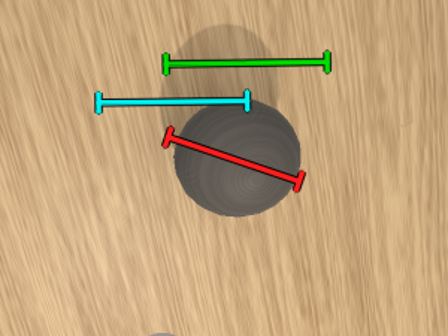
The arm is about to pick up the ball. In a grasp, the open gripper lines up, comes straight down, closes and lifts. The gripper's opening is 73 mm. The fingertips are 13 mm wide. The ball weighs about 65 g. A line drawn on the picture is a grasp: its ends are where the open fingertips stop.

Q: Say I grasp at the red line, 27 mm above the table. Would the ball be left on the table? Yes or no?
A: No
